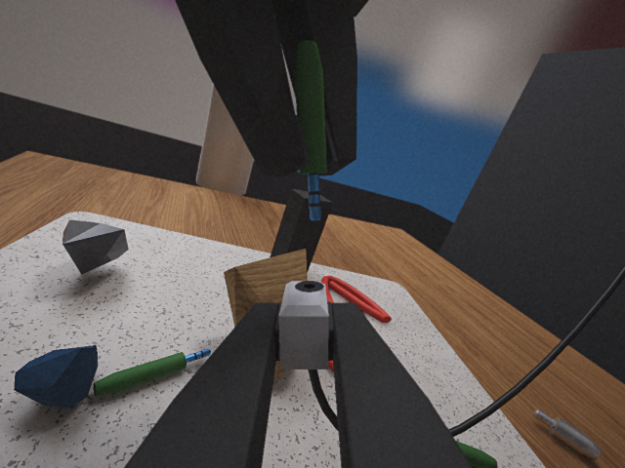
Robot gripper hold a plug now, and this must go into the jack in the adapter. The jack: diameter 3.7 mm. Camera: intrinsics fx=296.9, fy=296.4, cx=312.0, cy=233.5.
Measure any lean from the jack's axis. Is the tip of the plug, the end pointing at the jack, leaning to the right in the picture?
Yes
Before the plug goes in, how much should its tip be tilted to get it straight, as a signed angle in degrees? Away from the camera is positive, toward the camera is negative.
+4°
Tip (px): (315, 220)
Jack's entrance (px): (309, 286)
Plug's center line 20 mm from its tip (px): (312, 152)
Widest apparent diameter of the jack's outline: 11 px
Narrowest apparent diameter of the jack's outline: 5 px
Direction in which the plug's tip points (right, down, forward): [0.05, 0.99, 0.15]
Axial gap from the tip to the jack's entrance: 21.8 mm
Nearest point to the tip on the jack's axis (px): (309, 219)
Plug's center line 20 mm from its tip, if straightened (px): (315, 152)
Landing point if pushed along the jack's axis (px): (315, 287)
